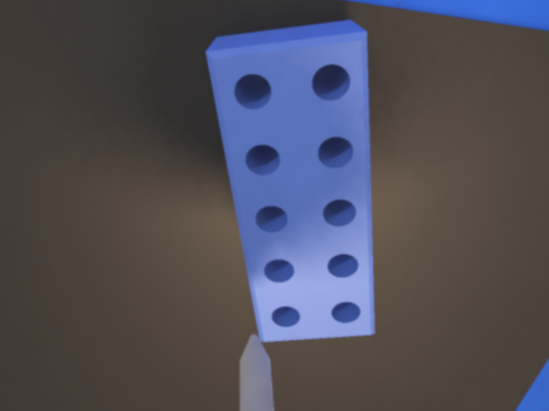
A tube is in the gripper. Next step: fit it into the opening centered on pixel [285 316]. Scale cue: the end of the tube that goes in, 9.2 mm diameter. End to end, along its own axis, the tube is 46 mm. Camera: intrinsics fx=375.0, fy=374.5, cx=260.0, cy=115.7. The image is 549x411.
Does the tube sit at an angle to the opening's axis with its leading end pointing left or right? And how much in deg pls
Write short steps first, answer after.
Leading end at (253, 336)
20 mm back along its center line: (256, 404)
If it were straight, that would be at (250, 404)
The difference has a component of 5.9 px right
At about 3.67 px/mm, that's 5.9 / 3.67 = 1.6 mm
Its back end leans asin(1.6 / 20) = 5° that way, so its leading end points left
Final answer: 5 degrees left
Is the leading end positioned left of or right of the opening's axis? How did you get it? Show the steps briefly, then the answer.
Leading end at (253, 336), opening at (285, 316)
Gap along the axis ≈ 16.5 mm
Pushed straight in, it lands at (255, 295)
Its miss has a component of 29.9 px left
Scale that way ≈ 2.72 px/mm
Offset = 29.9 / 2.72 = 11.0 mm
Final answer: Left
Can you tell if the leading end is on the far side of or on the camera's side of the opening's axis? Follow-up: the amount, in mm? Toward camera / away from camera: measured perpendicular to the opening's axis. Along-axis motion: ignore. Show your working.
Leading end at (253, 336), opening at (285, 316)
Gap along the axis ≈ 16.5 mm
Pushed straight in, it lands at (255, 295)
Its miss has a component of 21.3 px towards the camera
Scale that way ≈ 2.0 px/mm
Offset = 21.3 / 2.0 = 10.6 mm
Final answer: 10.6 mm to the camera's side
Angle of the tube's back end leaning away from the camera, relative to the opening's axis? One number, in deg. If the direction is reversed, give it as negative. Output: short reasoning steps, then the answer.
If it were straight, the tube would be seen about 53° from end-on
It's seen about 53° from end-on
Its back end leans 53 - 53 = 0°
Final answer: 0
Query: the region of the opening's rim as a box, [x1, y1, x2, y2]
[271, 306, 300, 327]
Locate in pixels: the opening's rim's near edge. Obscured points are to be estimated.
(286, 306)
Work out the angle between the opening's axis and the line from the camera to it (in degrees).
50
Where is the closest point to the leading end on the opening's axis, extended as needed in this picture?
(287, 360)
